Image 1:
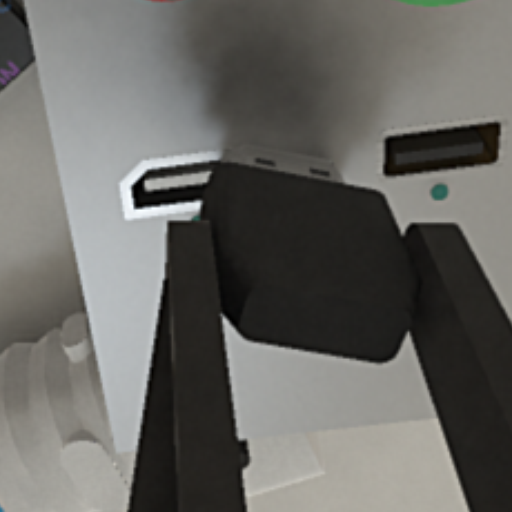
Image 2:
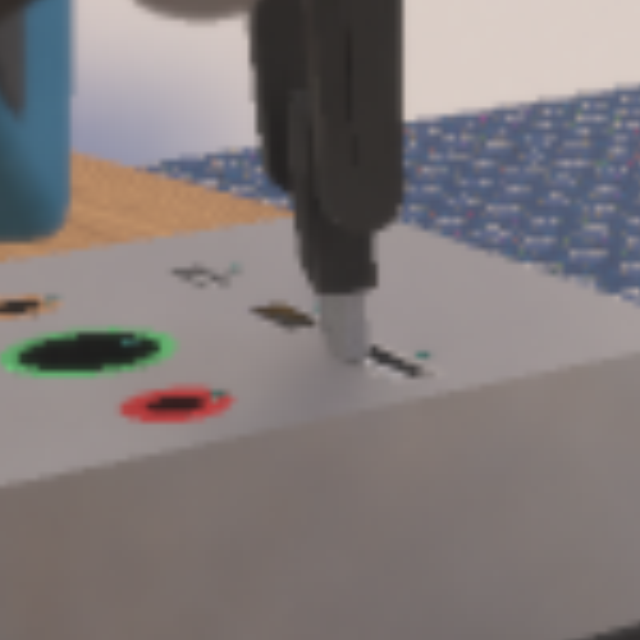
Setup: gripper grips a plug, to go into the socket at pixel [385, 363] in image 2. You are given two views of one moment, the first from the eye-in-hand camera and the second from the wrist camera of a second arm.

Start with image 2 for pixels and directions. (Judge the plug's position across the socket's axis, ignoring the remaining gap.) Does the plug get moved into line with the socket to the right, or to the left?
right

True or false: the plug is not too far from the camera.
False

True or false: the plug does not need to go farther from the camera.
True

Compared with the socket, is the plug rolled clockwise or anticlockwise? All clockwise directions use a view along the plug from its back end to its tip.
Clockwise

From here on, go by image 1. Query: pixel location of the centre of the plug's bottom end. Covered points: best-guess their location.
(281, 168)

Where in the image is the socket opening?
(193, 182)

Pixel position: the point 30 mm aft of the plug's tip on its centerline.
(322, 318)

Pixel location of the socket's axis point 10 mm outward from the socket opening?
(199, 228)

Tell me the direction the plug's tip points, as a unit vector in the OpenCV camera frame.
[0.01, -0.58, 0.82]

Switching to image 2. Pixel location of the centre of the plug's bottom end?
(344, 344)

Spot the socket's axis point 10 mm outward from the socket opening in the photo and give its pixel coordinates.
(381, 283)

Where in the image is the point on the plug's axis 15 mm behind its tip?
(333, 228)

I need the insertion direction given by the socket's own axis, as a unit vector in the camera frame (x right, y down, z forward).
[0.03, 0.94, 0.35]

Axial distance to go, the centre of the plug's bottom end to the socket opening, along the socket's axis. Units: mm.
0.3 mm

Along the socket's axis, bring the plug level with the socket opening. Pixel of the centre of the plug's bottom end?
(344, 346)

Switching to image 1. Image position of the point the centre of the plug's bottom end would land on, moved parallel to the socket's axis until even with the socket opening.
(281, 167)
